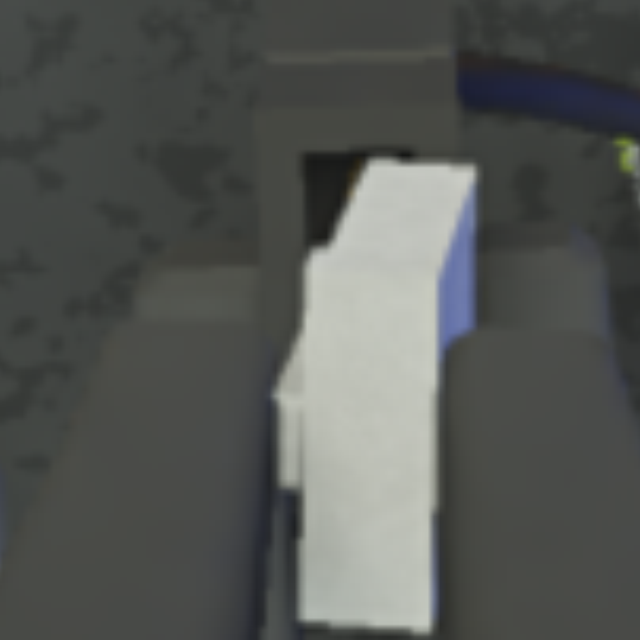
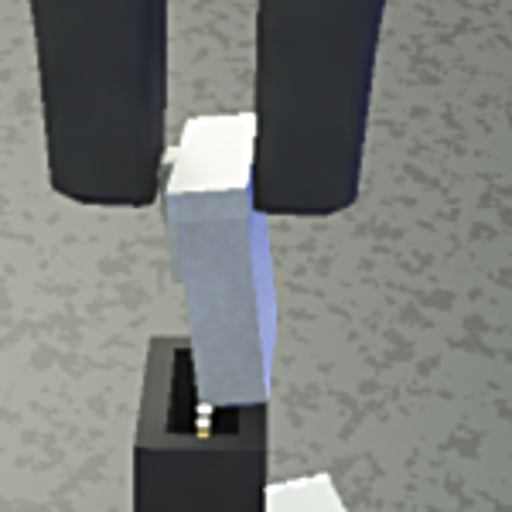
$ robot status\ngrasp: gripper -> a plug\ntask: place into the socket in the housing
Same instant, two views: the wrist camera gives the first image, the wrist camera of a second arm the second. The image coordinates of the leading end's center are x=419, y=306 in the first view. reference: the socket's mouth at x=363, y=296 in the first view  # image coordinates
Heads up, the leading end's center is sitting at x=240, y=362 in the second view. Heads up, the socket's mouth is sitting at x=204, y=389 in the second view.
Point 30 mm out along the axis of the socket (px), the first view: x=353, y=598
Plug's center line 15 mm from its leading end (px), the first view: x=370, y=446
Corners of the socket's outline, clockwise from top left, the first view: x=301, y=152, x=414, y=148, x=424, y=437, x=314, y=441
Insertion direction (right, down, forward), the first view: [-0.02, -0.25, 0.97]
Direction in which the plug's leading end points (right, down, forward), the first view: [0.11, -0.26, 0.96]
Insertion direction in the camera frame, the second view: [-0.03, 0.91, 0.41]
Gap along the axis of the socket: 2.0 mm
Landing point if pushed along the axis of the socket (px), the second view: x=240, y=389
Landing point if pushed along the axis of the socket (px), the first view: x=419, y=290
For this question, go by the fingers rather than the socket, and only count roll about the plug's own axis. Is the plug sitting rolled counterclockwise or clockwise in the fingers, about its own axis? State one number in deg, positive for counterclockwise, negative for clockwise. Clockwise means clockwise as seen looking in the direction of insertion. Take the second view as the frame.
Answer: 0.5
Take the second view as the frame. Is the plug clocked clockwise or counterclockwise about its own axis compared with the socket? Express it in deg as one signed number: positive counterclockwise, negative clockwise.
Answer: -3.3
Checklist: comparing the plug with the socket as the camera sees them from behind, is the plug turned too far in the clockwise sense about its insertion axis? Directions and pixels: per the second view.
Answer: Yes
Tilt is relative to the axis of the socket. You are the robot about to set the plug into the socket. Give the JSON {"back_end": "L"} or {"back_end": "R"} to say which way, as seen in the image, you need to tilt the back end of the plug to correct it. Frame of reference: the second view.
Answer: {"back_end": "R"}
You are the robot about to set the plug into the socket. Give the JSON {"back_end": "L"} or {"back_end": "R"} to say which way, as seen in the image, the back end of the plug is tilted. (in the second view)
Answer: {"back_end": "L"}
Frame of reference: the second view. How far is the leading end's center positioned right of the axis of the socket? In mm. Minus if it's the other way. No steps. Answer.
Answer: 2.5
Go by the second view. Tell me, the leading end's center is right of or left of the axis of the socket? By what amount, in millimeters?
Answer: Right, 2.5 mm
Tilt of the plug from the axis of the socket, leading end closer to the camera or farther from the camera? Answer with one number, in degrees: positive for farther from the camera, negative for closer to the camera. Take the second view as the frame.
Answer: 0.4
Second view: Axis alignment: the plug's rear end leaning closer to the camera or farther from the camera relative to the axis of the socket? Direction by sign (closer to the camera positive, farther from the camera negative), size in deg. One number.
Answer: 0.4
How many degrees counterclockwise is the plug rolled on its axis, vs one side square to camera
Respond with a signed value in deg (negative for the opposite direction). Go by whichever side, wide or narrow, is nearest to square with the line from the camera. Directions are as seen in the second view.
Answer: -7.0
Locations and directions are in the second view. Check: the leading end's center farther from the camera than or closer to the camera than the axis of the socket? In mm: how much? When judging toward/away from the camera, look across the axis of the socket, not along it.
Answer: Farther, 0.2 mm
